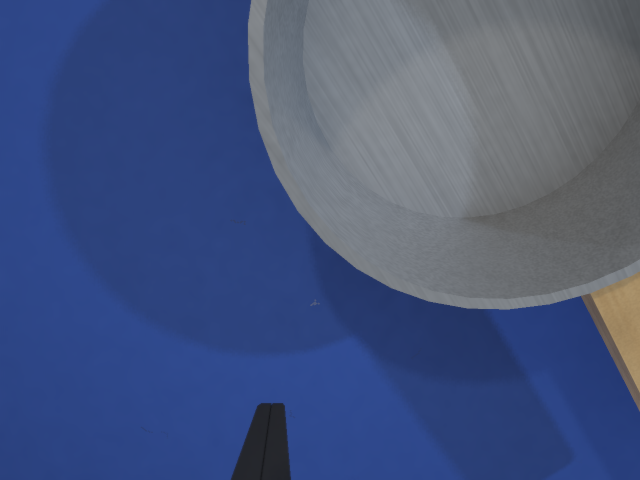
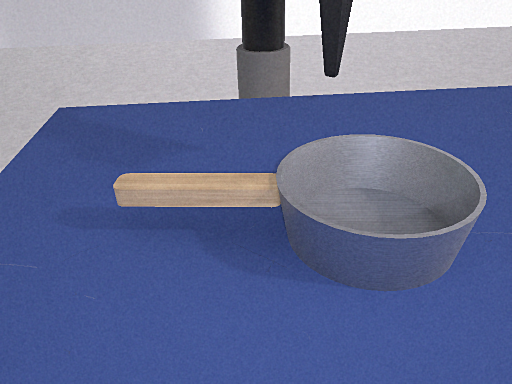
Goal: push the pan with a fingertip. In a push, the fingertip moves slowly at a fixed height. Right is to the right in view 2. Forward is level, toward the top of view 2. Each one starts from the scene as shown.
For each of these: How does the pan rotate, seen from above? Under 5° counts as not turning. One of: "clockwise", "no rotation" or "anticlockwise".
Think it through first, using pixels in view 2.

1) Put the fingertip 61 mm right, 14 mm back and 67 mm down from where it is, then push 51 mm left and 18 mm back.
Center of mass: (359, 212)
Path: (401, 157) to (344, 169)
Looking along the push, its line passes 53 mm right of the center of mass.
Pushing on the right turns it counterclockwise.
Answer: anticlockwise

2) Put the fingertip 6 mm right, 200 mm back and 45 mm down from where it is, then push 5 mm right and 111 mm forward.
Center of mass: (359, 212)
Path: (403, 307) to (363, 181)
Looking along the push, its line passes 1 mm right of the center of mass.
That leaves almost no lever to turn it.
Answer: no rotation
